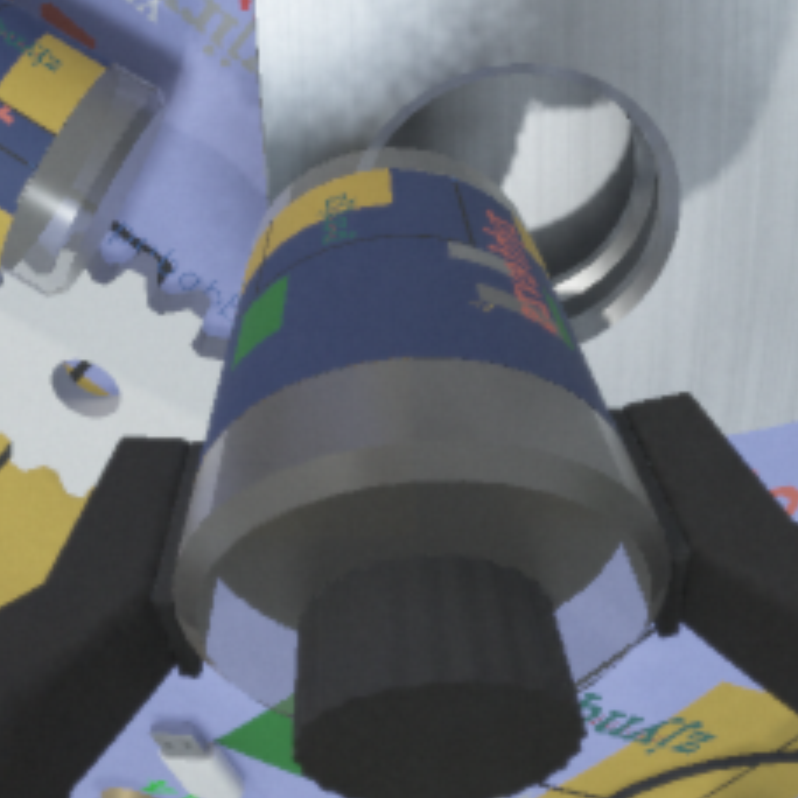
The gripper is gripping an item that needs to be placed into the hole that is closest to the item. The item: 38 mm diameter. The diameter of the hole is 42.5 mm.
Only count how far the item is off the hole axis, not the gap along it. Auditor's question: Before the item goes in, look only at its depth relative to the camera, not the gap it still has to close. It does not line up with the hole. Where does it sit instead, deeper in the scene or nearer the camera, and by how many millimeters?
Deeper in the scene, 4 mm

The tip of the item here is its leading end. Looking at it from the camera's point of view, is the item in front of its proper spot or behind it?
behind

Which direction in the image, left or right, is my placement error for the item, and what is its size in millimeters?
Left, 17 mm

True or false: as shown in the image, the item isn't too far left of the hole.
False

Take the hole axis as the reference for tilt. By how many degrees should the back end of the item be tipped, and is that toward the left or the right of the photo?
3°, toward the left.

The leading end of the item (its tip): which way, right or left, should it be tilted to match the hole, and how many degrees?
Right, 3°

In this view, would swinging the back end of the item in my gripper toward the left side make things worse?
No
